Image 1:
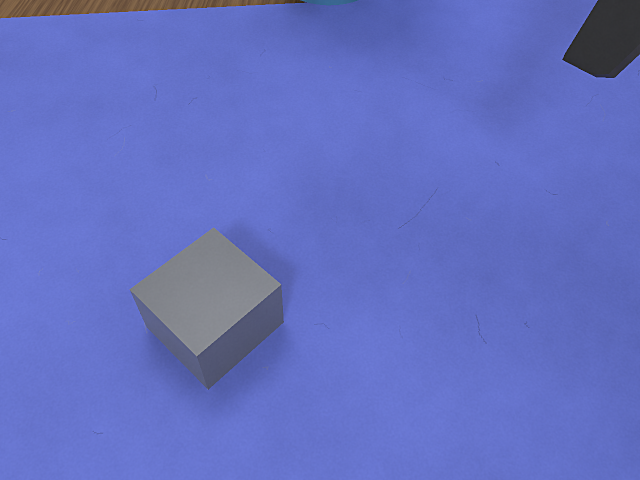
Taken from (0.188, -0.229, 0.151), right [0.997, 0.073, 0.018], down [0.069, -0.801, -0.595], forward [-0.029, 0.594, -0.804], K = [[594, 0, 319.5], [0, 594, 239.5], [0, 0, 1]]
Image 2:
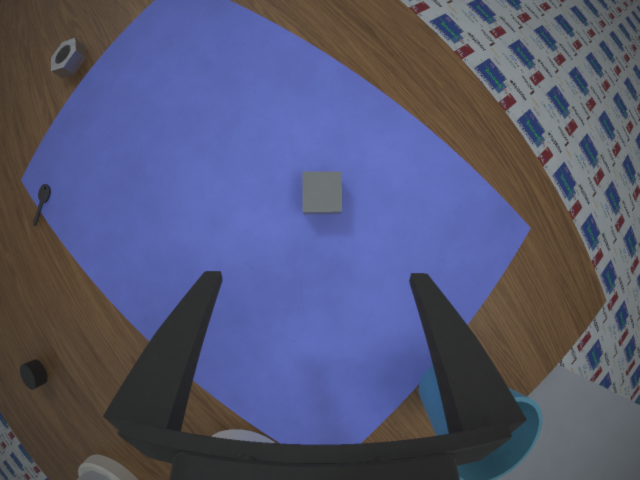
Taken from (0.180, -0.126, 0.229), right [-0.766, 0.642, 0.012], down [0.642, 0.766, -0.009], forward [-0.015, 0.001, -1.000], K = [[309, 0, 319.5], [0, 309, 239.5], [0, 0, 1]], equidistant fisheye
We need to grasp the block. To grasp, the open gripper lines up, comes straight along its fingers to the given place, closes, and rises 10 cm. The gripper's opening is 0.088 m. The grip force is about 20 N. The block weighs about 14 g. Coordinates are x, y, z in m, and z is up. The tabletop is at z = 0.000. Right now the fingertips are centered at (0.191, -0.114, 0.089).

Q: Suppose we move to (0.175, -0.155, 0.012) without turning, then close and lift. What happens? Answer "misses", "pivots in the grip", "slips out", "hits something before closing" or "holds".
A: slips out
